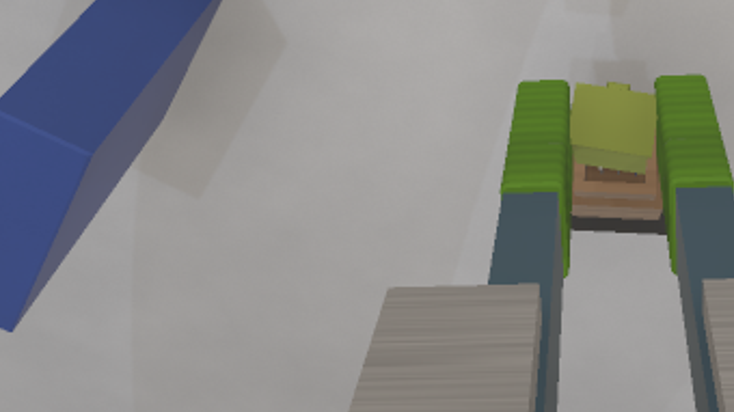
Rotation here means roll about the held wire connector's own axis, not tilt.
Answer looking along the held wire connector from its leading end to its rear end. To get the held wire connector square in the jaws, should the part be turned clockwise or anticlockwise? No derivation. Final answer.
Clockwise

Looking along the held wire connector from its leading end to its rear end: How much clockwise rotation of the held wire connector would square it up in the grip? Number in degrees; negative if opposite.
11

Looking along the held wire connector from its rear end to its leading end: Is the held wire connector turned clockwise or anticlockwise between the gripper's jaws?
Clockwise
